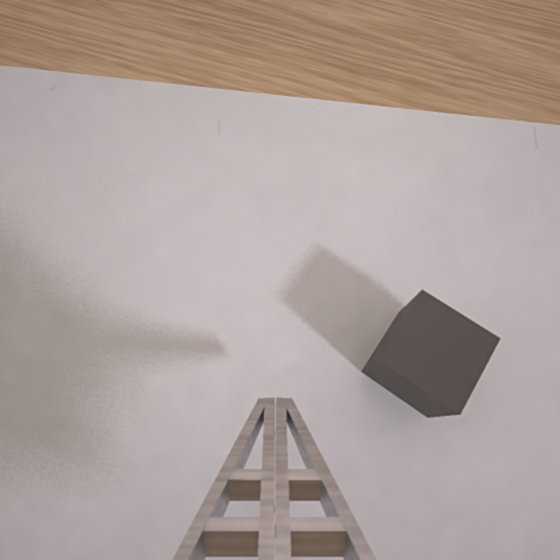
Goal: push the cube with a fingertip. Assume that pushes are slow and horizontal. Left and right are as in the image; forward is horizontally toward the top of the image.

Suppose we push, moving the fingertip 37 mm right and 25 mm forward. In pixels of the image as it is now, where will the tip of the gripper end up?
[413, 308]

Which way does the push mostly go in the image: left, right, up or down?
right

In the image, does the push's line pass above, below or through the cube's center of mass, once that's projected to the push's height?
Above it

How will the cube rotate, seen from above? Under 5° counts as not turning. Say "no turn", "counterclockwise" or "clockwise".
clockwise

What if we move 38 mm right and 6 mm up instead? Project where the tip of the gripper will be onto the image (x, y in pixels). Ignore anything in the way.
[435, 402]
